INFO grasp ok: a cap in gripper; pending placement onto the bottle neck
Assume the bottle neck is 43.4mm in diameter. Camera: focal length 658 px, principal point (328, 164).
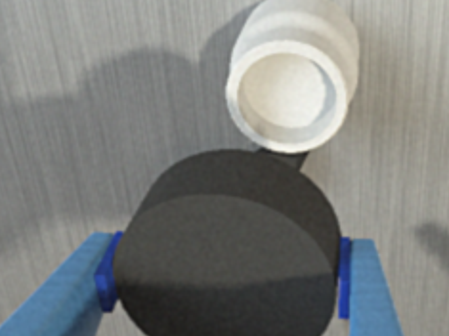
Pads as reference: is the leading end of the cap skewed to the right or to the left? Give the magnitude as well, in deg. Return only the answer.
3° right
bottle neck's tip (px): (287, 100)
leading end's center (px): (241, 237)
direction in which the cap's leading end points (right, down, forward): [0.08, -0.49, 0.87]
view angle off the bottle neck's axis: 26°
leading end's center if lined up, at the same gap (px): (250, 241)
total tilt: 2°
